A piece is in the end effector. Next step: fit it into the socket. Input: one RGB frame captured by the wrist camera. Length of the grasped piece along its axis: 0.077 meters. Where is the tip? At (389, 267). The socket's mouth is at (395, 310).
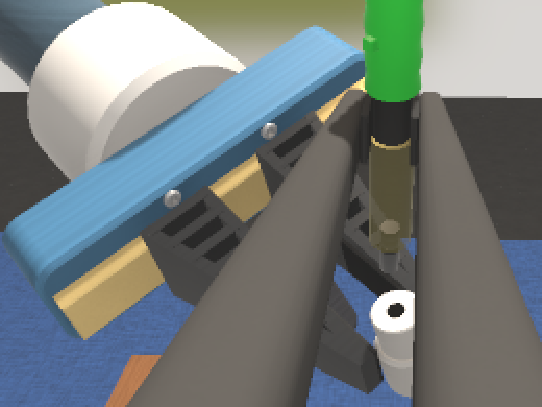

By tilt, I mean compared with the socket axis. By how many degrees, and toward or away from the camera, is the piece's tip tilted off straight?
3 degrees, away from the camera.
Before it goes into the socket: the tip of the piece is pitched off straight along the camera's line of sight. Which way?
Away from the lens
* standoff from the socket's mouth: 15.3 mm
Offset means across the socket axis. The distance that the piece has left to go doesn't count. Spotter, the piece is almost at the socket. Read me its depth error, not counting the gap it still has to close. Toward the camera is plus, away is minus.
+1.1 mm
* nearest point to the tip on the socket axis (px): (380, 265)
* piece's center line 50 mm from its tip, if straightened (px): (327, 79)
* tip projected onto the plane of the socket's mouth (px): (404, 311)
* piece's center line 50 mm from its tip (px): (392, 73)
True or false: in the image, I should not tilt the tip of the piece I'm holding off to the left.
True
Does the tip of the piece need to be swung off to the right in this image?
Yes.
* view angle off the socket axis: 40 degrees
